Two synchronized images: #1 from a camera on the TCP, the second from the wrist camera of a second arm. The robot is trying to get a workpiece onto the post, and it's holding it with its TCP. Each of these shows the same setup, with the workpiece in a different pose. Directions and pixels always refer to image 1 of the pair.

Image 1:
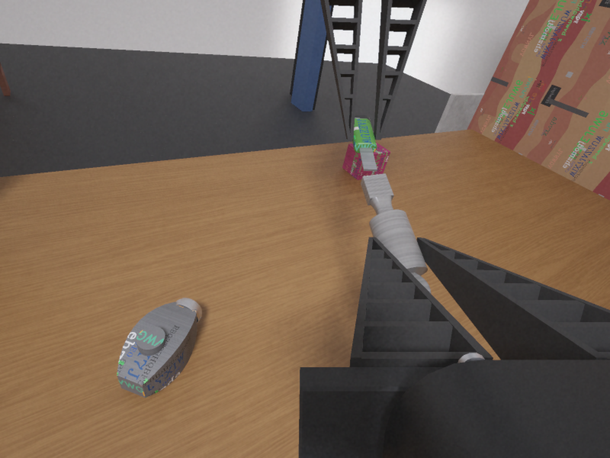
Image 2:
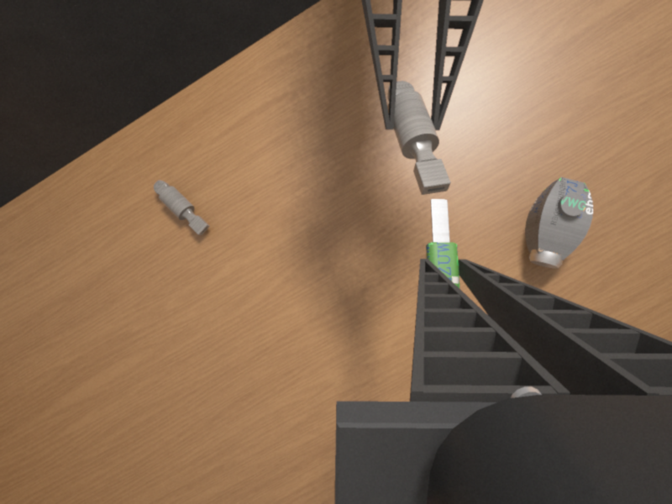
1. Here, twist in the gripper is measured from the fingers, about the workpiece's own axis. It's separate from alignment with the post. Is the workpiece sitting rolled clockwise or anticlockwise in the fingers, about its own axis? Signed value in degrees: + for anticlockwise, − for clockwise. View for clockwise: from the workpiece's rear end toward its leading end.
-1
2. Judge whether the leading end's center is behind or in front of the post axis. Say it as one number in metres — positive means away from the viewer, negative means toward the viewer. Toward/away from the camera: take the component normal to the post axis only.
0.0012
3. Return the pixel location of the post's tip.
(370,170)
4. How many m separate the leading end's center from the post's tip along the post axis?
0.0057 m

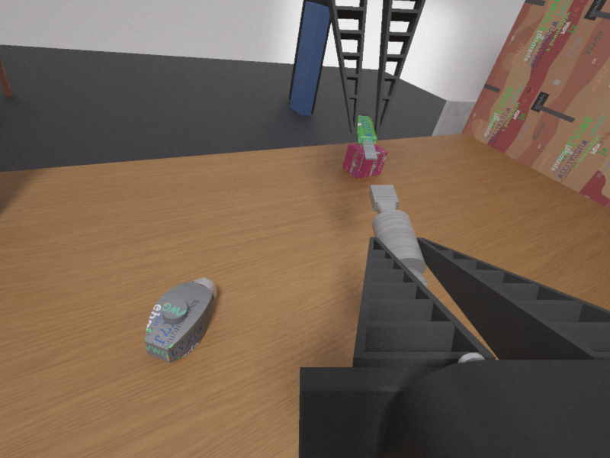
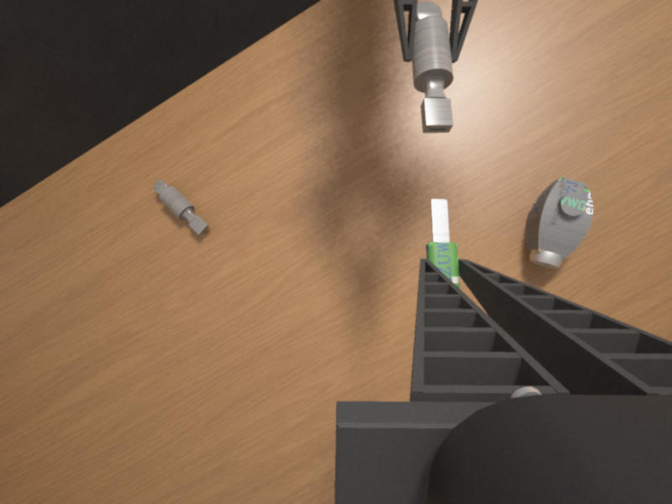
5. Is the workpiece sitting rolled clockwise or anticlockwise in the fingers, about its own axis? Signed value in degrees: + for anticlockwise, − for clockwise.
0
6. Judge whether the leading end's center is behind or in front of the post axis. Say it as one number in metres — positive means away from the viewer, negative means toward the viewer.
-0.0032
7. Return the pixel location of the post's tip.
(371,159)
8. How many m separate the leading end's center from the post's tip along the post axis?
0.0339 m
